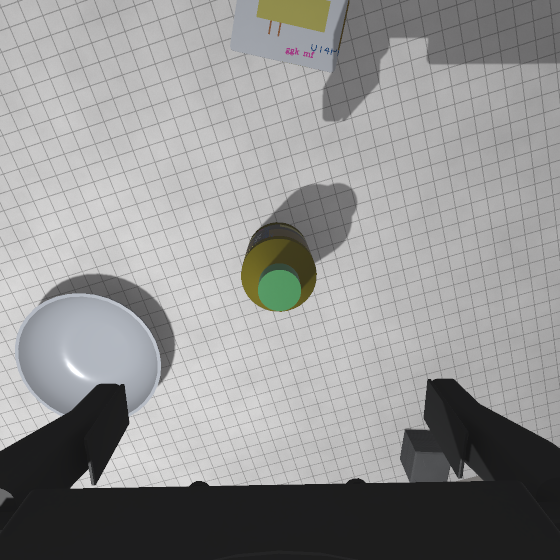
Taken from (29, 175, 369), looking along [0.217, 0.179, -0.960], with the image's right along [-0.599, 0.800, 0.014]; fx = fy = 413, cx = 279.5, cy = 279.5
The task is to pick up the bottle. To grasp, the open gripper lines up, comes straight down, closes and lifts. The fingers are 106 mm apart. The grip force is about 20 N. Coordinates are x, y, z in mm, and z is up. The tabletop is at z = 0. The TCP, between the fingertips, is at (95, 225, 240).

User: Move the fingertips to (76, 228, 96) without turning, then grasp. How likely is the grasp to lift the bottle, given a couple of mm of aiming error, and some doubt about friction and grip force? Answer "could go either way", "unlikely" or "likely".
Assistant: could go either way

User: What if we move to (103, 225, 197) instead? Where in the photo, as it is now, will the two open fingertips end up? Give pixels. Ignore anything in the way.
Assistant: (150, 362) and (381, 358)

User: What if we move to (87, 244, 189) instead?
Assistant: (205, 351) and (427, 348)

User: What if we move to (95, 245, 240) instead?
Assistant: (174, 431) and (464, 426)

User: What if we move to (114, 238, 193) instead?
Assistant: (163, 391) and (384, 387)

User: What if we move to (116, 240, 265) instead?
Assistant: (105, 520) and (441, 513)

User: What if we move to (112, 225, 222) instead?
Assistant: (120, 408) and (382, 403)

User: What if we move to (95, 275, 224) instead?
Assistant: (245, 445) and (500, 440)

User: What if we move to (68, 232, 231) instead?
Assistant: (189, 346) and (480, 342)
